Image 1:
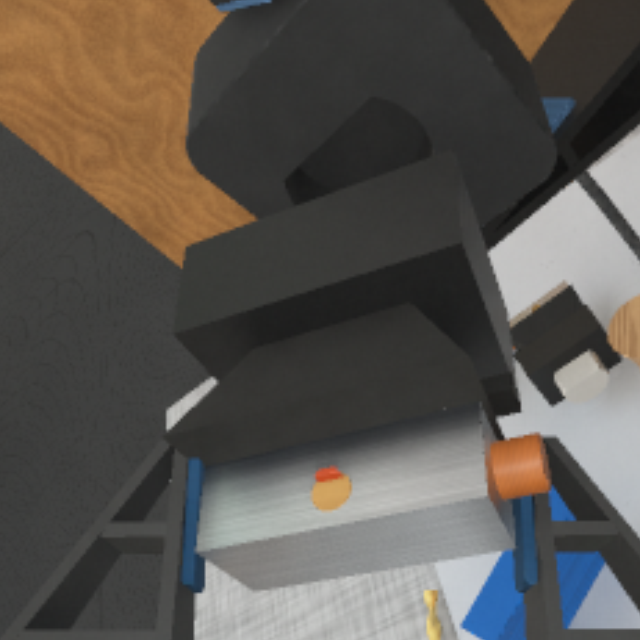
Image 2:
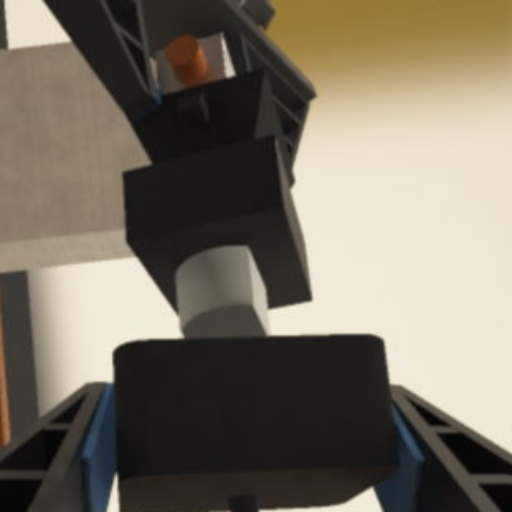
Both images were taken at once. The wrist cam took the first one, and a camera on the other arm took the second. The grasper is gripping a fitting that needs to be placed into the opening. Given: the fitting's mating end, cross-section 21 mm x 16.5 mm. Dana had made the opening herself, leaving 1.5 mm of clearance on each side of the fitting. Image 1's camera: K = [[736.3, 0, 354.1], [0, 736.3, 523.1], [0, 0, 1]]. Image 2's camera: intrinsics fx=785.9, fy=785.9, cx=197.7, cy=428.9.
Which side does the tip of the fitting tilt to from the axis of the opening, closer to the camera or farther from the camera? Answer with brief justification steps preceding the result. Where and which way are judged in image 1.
If it were straight, the fitting would be seen about 37° from end-on
It's seen about 41° from end-on
Its rear end leans 41 - 37 = 4° farther from the camera, so its tip points closer to the camera
So: Closer

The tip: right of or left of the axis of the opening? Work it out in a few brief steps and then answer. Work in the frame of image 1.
Tip at [355, 220], opening at [358, 172]
Gap along the axis ≈ 11.4 mm
Pushed straight in, it lands at [351, 173]
Its miss has a component of 7.8 px left
Scale that way ≈ 6.33 px/mm
Offset = 7.8 / 6.33 = 1.2 mm
So: Left

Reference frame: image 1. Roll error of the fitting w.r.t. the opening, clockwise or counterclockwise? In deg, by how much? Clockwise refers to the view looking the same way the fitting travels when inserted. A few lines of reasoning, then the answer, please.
Across its tip, its midline runs from [296, 241] to [417, 199]
Matched to the opening, that would run from [309, 255] to [405, 181]
So it's rolled about 20° clockwise
So: 20 degrees clockwise

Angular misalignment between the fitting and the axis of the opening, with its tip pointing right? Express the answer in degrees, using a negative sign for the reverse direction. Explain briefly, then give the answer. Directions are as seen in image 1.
Tip at [355, 220]
50 mm back along its center line: [355, 515]
If it were straight, that would be at [377, 502]
The difference has a component of 24.0 px left
At about 8.48 px/mm, that's 24.0 / 8.48 = 2.8 mm
Its rear end leans asin(2.8 / 50) = 3° that way, so its tip points right
So: +3

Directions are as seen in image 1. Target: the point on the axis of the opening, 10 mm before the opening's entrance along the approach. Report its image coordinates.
[362, 213]

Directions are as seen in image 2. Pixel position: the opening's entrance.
[234, 382]

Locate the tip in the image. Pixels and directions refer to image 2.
[233, 329]

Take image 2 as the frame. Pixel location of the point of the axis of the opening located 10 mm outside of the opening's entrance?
[231, 333]

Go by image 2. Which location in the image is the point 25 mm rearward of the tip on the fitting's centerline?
[222, 219]

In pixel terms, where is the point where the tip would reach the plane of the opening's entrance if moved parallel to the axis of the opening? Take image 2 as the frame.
[237, 384]
